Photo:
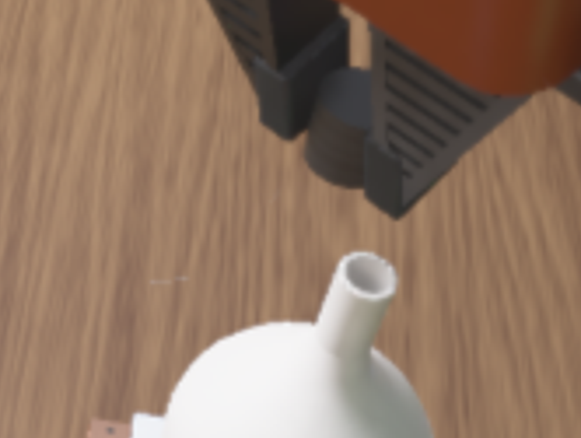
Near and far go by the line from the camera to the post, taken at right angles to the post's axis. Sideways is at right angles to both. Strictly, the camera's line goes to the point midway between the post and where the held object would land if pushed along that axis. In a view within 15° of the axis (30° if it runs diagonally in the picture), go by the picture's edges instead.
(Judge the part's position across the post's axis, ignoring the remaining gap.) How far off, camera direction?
6 mm too far from the camera.

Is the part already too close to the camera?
No

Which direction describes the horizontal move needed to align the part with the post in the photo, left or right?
Right

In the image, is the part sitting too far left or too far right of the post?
Left

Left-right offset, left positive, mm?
11 mm
